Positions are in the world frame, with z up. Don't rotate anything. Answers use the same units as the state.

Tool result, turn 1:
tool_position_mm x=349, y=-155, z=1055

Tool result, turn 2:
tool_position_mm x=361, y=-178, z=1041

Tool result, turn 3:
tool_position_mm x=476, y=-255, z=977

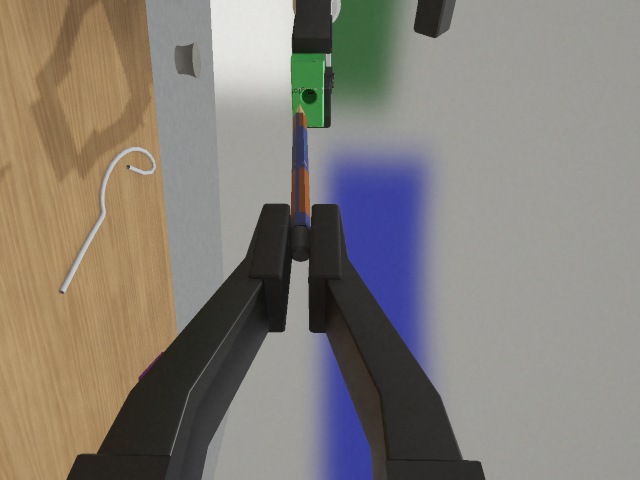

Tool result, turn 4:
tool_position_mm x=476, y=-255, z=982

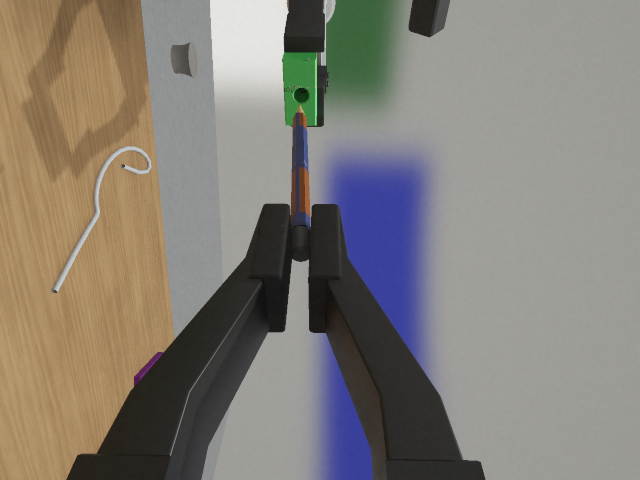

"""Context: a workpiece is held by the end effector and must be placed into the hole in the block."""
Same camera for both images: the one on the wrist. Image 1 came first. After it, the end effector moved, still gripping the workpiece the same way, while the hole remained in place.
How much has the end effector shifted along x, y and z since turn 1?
x=127, y=-100, z=-73
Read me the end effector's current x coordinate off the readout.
476
